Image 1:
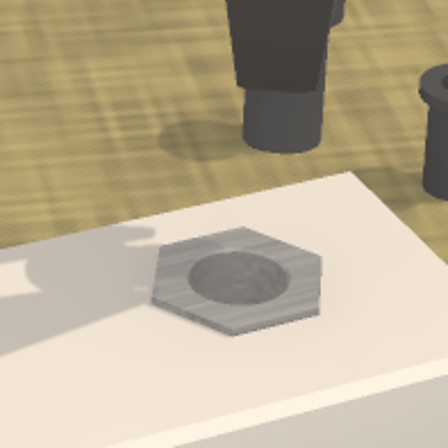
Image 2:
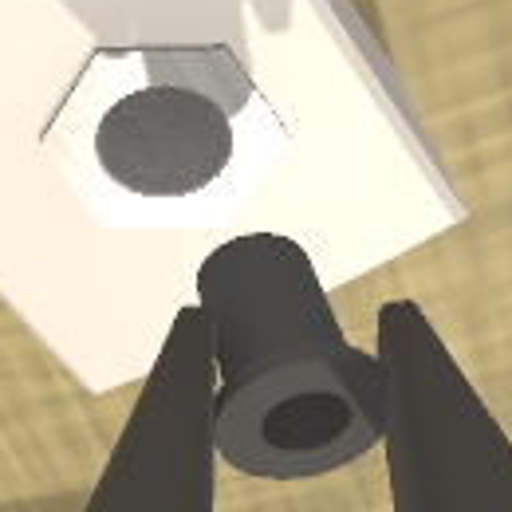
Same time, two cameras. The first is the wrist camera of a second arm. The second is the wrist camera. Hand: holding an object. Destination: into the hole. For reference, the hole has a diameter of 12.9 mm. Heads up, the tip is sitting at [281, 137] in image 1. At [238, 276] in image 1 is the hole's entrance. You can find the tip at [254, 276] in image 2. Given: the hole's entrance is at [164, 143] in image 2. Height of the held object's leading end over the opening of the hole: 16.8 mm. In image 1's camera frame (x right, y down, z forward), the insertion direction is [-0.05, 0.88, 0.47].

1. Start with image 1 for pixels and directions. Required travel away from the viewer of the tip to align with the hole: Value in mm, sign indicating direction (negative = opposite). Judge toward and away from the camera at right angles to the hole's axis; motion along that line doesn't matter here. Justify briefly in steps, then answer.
Image 1: tip at [281, 137], hole at [238, 276]
Image 2: tip at [254, 276], hole at [164, 143]
Let g be the gap along the axis, d the offset away from image 1's camera, and s the offset to the right in image 1
s ≈ 4.6 mm
In image 1 it looks 17.8 mm out along the axis: 0.85 g + 0.53 d = 17.8
In image 2 it looks 6.7 mm across the axis (right is positive): 1.0 d - 0.02 s = 6.7
Solving: g = 16.7 mm, d = 6.8 mm
Answer: -6.8
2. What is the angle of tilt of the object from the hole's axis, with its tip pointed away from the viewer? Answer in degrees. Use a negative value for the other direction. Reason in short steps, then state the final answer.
Tip at [281, 137]
10 mm back along its center line: [286, 64]
If it were straight, that would be at [285, 67]
The difference has a component of 3.5 px away from the viewer
At about 3.74 px/mm, that's 3.5 / 3.74 = 0.9 mm
Its back end leans asin(0.9 / 10) = 5° that way, so its tip points toward the viewer
Answer: -5
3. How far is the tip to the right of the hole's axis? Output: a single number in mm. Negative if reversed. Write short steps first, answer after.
Tip at [281, 137], hole at [238, 276]
Gap along the axis ≈ 16.8 mm
Pushed straight in, it lands at [275, 249]
Its miss has a component of 35.8 px to the right
Scale that way ≈ 7.75 px/mm
Offset = 35.8 / 7.75 = 4.6 mm
Answer: 4.6
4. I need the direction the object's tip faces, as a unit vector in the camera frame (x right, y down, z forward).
[-0.06, 0.92, 0.38]
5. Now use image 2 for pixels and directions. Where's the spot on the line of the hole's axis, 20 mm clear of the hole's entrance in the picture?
[174, 264]
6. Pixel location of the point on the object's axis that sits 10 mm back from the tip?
[279, 348]
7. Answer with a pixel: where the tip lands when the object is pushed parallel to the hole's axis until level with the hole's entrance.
[235, 177]
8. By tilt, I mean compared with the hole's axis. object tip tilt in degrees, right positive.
-5
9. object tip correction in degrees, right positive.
5
